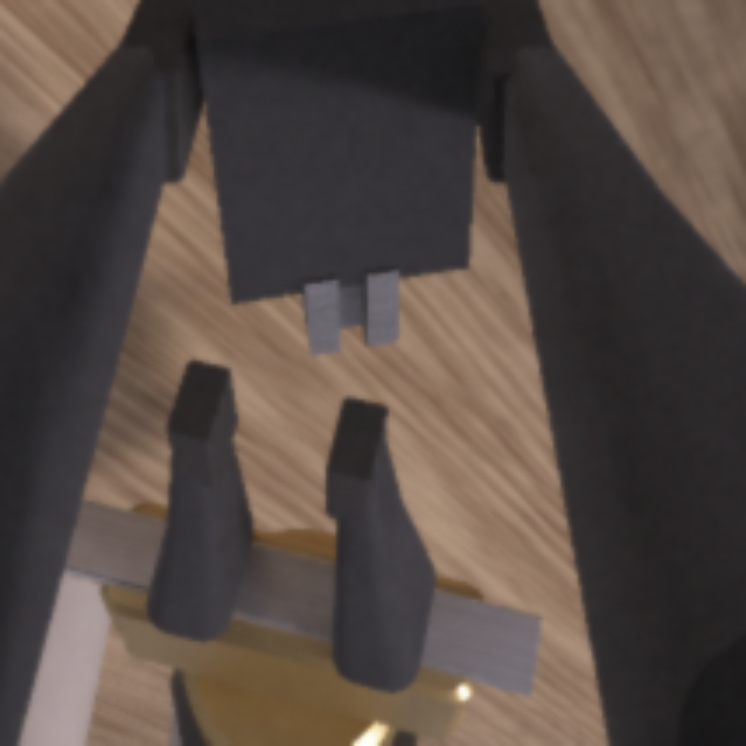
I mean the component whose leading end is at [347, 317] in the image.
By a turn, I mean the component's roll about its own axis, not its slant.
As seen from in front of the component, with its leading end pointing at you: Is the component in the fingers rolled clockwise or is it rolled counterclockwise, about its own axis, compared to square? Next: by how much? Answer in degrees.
Clockwise, 9.6°
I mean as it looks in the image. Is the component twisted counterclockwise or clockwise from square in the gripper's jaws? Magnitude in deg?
Counterclockwise, 9.6°
